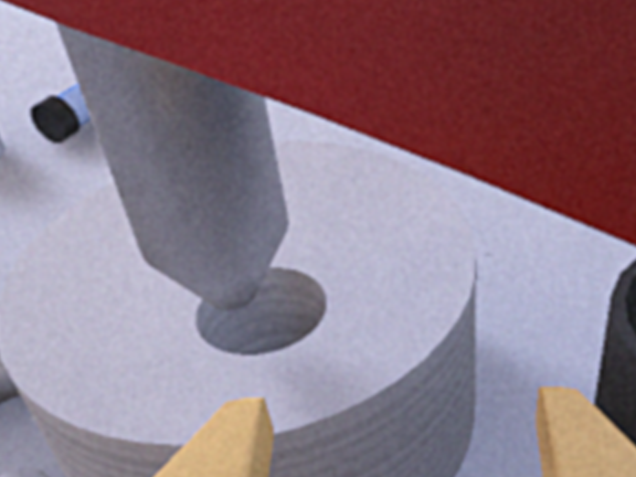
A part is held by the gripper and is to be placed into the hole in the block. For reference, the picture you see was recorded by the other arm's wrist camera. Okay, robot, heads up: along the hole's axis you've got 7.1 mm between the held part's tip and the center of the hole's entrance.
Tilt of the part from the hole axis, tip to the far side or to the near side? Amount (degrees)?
1 degree to the far side
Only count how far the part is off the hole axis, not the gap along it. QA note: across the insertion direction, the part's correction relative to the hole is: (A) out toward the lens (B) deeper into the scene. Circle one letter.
B
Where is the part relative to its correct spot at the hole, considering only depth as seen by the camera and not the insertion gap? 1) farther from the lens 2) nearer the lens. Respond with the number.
2
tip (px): (233, 295)
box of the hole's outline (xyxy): [195, 267, 326, 355]
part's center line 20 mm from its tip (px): (203, 189)
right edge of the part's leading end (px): (255, 290)
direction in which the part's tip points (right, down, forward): [0.04, 0.74, 0.67]
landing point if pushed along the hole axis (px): (241, 328)
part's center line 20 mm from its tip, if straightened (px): (205, 187)
